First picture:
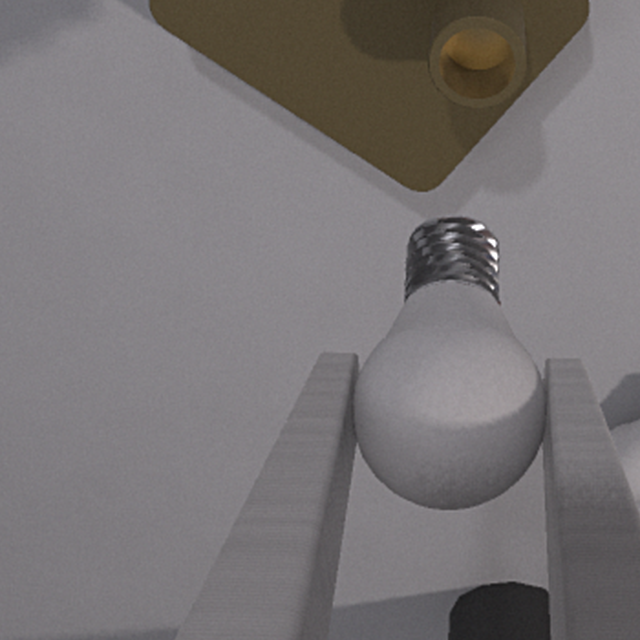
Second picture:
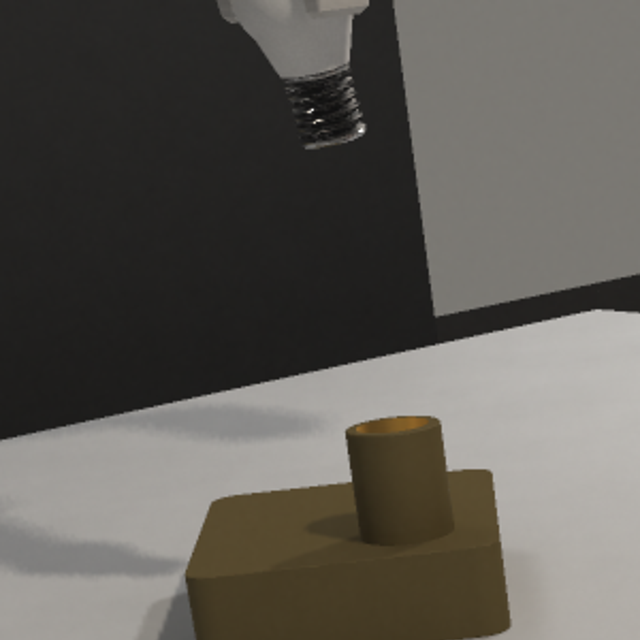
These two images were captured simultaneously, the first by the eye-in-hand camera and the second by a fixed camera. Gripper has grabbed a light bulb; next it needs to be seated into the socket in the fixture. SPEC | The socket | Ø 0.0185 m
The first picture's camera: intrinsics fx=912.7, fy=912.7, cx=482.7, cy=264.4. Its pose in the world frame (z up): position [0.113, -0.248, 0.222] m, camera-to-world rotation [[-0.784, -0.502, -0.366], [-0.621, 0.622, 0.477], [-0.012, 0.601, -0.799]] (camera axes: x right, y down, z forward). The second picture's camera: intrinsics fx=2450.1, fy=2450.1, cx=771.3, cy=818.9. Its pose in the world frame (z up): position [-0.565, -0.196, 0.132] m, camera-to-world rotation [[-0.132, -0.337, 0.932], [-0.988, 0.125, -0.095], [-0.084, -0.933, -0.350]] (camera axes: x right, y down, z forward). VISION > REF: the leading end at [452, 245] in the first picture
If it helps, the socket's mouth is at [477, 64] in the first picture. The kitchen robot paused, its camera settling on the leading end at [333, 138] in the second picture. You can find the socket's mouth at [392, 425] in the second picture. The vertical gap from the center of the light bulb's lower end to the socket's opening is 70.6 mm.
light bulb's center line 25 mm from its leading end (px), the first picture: [450, 353]
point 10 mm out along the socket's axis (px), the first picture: [476, 82]
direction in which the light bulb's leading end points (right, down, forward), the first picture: [-0.01, -0.73, 0.69]
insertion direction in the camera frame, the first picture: [0.01, -0.60, 0.80]
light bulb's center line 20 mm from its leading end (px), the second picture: [311, 55]
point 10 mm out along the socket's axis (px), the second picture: [387, 385]
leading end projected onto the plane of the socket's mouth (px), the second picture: [374, 426]
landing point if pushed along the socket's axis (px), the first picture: [464, 76]
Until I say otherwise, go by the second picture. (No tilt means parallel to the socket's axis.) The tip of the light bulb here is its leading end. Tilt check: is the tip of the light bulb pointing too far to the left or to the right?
right
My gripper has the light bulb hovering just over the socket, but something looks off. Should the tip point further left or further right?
Further left.
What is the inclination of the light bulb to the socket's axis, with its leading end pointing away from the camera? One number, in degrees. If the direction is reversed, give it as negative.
6.7
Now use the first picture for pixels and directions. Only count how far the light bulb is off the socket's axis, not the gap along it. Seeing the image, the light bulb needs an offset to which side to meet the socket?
The right
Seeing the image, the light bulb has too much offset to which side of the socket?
The left
